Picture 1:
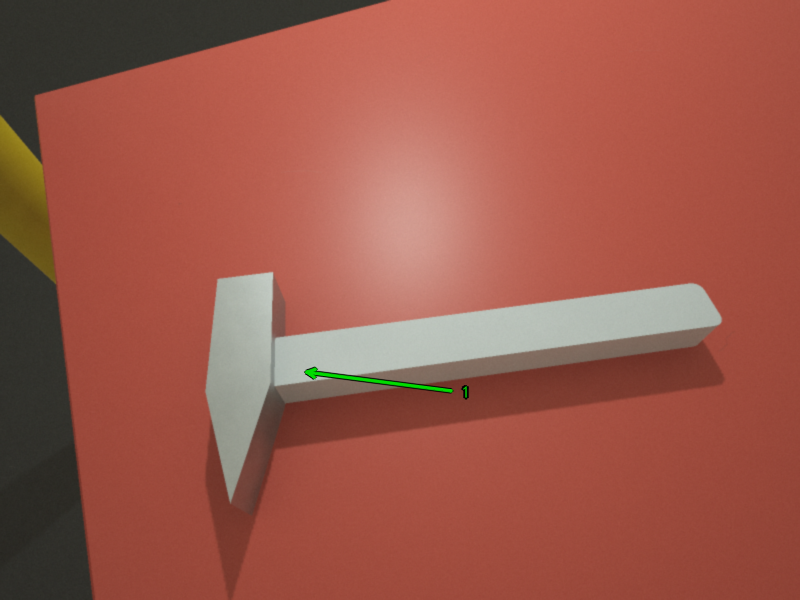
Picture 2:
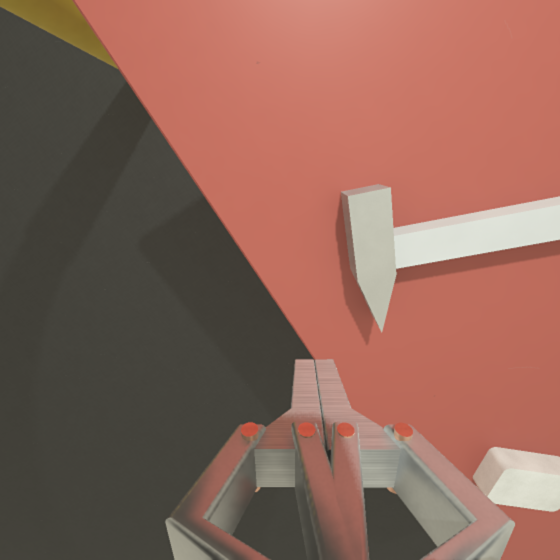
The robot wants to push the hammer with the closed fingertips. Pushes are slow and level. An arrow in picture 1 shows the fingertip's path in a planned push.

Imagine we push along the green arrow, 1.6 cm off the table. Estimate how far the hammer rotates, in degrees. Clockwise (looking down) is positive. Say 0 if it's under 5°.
-17
